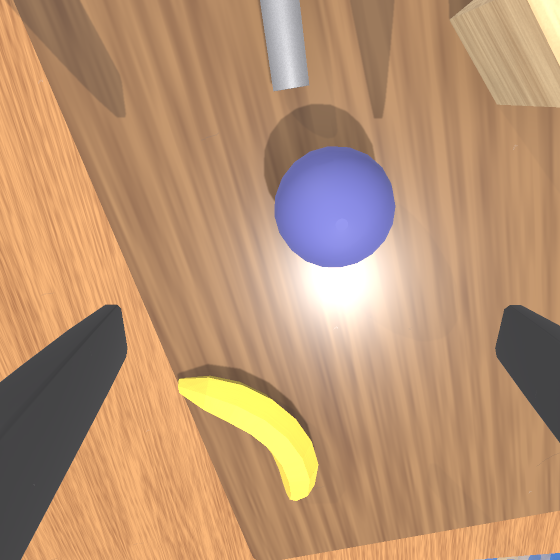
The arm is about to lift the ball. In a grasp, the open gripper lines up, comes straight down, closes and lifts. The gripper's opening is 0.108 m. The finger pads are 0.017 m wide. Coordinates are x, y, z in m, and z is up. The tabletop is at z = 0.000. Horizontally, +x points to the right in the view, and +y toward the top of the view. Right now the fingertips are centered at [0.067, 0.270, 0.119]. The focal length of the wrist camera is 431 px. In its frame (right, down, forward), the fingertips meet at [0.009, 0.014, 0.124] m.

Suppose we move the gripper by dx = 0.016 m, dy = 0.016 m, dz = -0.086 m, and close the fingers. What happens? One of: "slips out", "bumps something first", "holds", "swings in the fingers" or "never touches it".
holds
